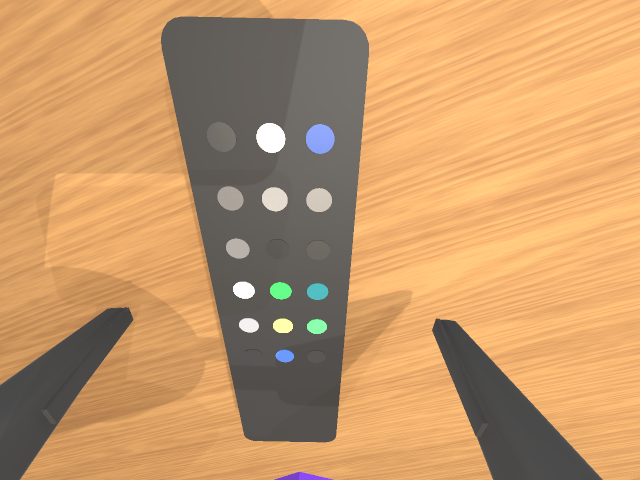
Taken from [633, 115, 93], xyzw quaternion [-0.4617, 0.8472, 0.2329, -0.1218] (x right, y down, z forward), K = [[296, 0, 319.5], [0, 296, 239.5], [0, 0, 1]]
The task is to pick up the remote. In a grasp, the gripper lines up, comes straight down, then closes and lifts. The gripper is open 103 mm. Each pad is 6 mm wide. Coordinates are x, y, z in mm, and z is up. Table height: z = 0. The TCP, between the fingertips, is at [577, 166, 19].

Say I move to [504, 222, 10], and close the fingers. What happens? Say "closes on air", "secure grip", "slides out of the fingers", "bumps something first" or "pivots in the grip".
closes on air
